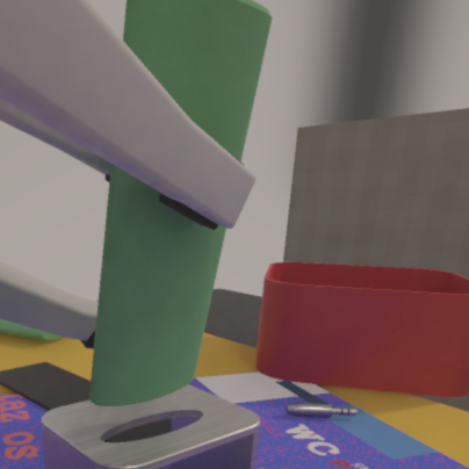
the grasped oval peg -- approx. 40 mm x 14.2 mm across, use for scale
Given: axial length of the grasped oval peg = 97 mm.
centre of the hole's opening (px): [155, 424]
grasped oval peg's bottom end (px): [144, 389]
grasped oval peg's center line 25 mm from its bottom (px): [156, 313]
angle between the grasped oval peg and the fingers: 70°
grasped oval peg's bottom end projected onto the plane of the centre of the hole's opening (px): [144, 428]
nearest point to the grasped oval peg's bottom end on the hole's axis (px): [155, 386]

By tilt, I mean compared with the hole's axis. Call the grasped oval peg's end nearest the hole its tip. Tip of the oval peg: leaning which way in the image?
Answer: Left

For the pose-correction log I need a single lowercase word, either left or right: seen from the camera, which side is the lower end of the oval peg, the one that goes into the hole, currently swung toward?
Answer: left

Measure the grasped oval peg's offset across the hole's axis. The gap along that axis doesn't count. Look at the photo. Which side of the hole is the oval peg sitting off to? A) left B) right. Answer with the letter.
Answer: A

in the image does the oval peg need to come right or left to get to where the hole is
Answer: right

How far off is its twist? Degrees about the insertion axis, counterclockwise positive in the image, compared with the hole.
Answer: +3

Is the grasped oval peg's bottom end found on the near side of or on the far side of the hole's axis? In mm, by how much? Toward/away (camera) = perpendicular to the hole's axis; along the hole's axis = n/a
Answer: 2.7 mm to the near side

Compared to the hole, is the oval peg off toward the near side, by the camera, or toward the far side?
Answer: Toward the near side, 2.7 mm.

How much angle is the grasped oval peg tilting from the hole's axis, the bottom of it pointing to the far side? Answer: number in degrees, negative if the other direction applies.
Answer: 10

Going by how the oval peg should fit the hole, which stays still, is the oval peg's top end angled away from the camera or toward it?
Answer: The top end is angled 10 degrees toward the camera.
